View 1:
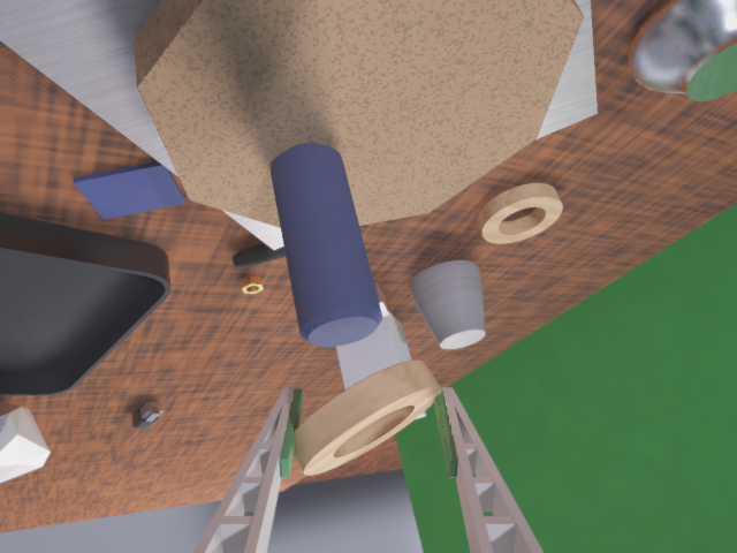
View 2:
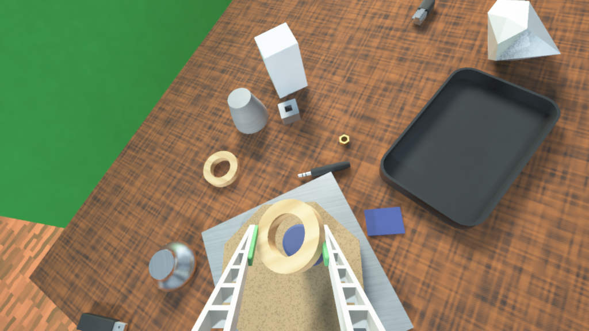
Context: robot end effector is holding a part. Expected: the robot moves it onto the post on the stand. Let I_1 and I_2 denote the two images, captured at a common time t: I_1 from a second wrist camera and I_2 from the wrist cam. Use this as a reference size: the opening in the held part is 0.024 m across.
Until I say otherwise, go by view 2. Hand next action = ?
Swing the part's rear end 18° right, pivoting on its leading end. Then push it straight on.
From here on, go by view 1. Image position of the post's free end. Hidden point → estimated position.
x=343, y=332
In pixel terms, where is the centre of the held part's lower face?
x=358, y=404
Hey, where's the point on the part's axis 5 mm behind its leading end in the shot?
x=368, y=421
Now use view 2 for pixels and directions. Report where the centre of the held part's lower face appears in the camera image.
x=292, y=236
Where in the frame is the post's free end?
x=299, y=241
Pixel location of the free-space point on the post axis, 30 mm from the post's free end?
x=289, y=233
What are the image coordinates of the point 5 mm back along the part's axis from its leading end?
x=288, y=235
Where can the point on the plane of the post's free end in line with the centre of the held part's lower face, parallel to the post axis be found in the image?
x=299, y=241
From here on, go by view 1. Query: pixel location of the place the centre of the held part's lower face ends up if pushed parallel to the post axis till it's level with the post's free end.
x=343, y=332
